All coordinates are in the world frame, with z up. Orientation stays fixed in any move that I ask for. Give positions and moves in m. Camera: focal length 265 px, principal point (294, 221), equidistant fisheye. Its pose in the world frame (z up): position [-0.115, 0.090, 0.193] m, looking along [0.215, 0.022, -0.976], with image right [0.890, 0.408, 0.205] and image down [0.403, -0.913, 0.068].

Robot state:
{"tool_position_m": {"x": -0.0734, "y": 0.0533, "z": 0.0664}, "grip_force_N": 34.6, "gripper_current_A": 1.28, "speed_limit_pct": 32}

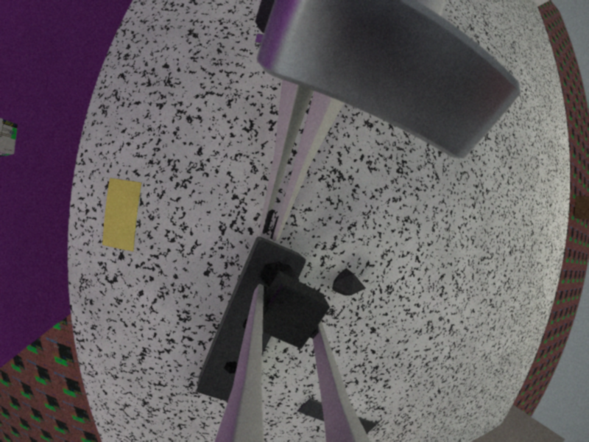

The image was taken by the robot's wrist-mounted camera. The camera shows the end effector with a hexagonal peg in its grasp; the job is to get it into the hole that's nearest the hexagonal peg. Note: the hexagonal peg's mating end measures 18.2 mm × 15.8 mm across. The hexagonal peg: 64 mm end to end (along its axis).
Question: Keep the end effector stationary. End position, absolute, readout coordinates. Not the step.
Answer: {"x": -0.0734, "y": 0.0533, "z": 0.0664}
